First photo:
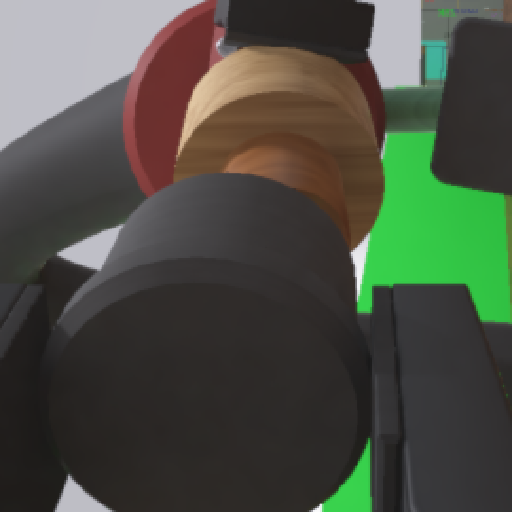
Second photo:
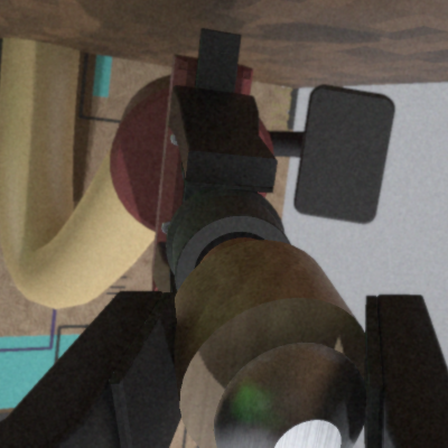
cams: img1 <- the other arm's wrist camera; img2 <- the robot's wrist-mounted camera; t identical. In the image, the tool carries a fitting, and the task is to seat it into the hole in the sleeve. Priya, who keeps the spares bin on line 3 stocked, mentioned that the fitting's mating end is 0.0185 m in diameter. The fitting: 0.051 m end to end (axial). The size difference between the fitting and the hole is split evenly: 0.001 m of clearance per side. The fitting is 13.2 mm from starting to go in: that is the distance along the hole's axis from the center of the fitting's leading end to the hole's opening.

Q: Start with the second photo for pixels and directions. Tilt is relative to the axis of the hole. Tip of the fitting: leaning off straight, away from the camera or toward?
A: Toward
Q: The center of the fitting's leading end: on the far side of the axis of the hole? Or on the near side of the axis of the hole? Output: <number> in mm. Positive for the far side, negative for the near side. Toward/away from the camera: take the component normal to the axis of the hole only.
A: -5.2
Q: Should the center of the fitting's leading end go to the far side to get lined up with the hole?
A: Yes
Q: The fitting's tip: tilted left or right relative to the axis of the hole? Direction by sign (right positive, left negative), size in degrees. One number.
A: -1
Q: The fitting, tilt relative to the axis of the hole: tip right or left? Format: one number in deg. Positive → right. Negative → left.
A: -1
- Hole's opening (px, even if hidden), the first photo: (233, 283)
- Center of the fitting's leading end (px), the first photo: (281, 246)
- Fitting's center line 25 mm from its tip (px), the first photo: (279, 161)
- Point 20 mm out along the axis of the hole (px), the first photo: (249, 208)
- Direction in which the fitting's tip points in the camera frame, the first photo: [0.08, 0.38, -0.92]
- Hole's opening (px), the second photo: (237, 271)
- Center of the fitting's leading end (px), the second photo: (238, 275)
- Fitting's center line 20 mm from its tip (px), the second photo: (258, 325)
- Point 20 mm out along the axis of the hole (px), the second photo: (251, 309)
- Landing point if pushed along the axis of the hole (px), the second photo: (230, 253)
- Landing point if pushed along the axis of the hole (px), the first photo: (273, 300)
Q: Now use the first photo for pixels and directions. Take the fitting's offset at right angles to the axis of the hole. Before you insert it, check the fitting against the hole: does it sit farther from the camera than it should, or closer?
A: Farther
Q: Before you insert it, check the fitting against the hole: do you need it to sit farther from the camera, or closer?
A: Closer
